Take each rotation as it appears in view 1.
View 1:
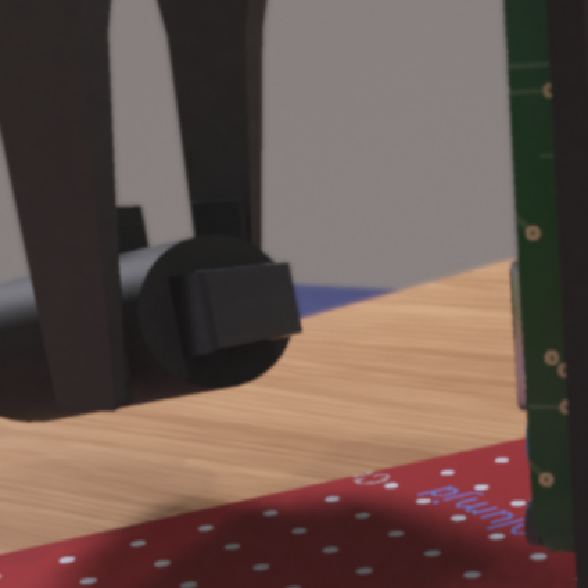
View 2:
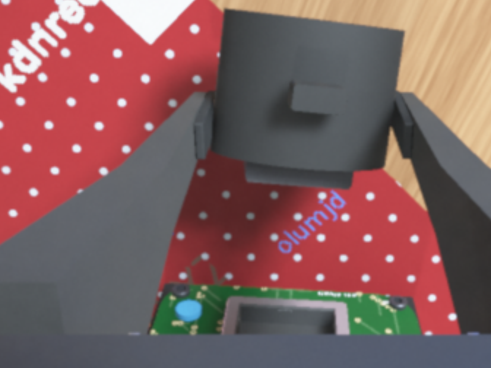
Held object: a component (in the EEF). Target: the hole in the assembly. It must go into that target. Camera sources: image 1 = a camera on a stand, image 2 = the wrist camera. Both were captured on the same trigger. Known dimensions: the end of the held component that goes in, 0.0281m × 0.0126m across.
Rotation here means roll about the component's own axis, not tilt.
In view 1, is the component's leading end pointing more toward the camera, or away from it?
Toward
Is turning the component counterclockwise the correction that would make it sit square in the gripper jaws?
Yes
